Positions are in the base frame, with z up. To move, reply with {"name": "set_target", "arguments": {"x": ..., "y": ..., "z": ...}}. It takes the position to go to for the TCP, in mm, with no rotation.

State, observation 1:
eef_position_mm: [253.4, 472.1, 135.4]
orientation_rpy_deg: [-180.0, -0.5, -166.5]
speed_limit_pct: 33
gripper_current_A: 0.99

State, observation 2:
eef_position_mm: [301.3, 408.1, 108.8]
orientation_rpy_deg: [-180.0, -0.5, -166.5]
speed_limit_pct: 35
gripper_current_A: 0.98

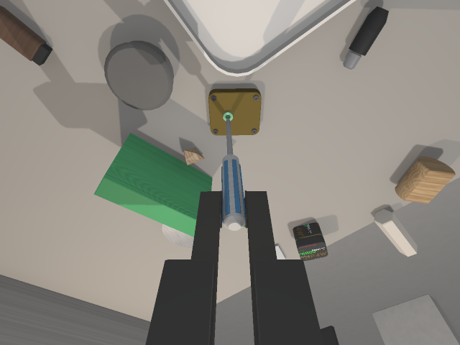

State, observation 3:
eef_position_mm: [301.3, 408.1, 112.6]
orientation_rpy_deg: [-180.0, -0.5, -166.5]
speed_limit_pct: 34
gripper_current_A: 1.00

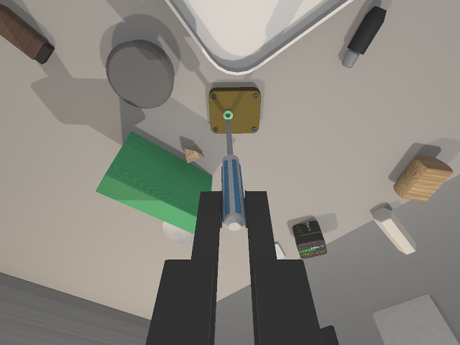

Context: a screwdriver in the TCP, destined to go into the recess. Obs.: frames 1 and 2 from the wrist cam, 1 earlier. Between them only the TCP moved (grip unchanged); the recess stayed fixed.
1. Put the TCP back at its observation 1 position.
{"name": "set_target", "arguments": {"x": 253.4, "y": 472.1, "z": 135.4}}
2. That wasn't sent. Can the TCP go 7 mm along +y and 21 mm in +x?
{"name": "set_target", "arguments": {"x": 322.3, "y": 415.1, "z": 112.6}}
